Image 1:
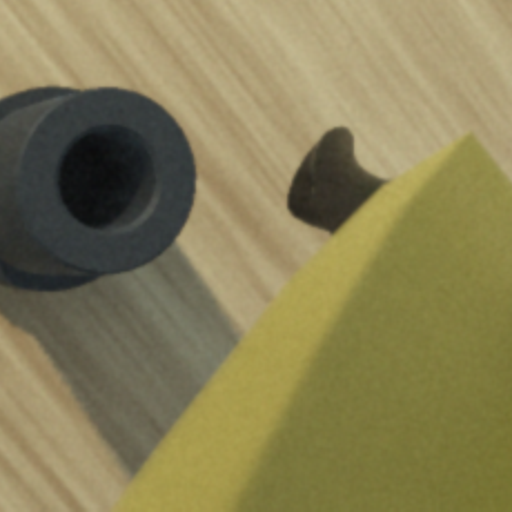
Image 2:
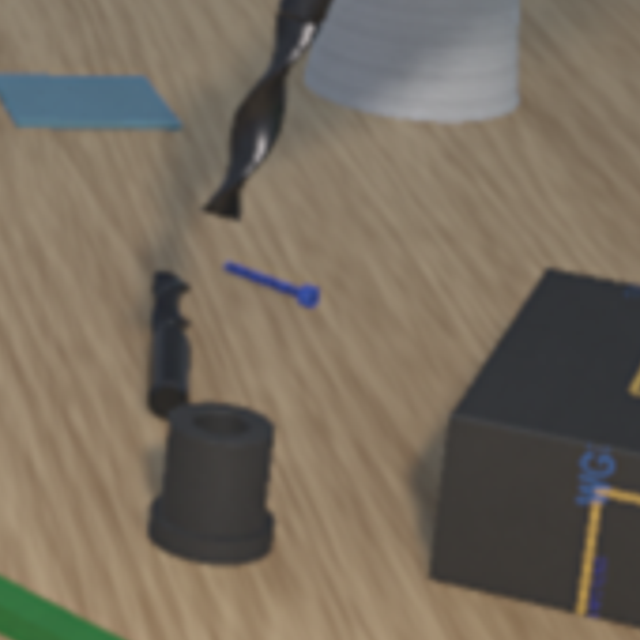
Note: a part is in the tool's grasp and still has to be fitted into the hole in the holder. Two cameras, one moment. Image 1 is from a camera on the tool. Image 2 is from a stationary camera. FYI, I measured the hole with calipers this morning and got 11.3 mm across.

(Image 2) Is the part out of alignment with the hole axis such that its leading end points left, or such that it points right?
left
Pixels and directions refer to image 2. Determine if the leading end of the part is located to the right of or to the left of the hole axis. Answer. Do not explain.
left
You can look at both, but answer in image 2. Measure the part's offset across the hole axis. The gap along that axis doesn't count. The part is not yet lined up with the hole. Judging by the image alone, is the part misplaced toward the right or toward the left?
Toward the left
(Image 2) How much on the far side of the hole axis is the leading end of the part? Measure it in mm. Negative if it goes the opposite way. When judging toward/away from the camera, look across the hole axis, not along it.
3.9
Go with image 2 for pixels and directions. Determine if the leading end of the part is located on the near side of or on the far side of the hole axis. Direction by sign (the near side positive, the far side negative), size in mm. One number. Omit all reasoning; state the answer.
-3.9
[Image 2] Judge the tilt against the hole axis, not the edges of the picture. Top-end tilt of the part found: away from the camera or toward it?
The top end is tilted 6° away from the camera.
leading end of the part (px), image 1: [320, 172]
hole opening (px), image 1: [109, 179]
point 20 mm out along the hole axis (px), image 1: [176, 170]
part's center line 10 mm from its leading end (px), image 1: [351, 190]
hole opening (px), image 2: [222, 421]
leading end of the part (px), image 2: [220, 215]
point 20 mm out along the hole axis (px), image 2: [232, 327]
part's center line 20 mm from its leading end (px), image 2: [258, 121]
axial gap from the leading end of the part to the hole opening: 41.3 mm
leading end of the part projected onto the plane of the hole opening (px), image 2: [200, 411]
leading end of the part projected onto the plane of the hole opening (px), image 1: [158, 191]
